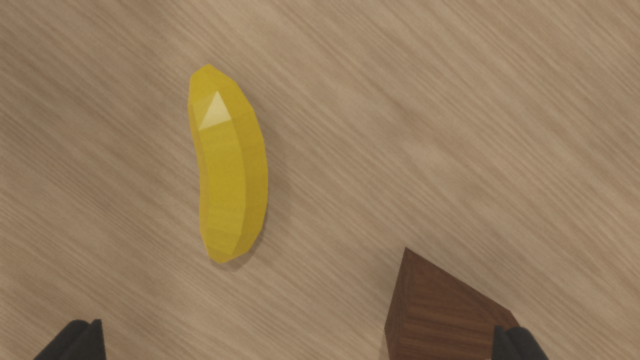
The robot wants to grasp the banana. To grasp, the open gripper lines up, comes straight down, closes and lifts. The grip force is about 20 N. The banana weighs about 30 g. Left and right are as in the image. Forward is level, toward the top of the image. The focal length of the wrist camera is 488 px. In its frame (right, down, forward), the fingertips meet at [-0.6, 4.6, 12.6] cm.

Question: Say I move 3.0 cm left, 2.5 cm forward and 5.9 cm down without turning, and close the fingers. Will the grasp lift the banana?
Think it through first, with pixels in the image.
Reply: Open fingertips: [90, 198] and [361, 200]
Their height above the table: 3.3 cm
Way in: clear.
Between the pads: nothing. They close 0.9 cm short of it.
Answer: No
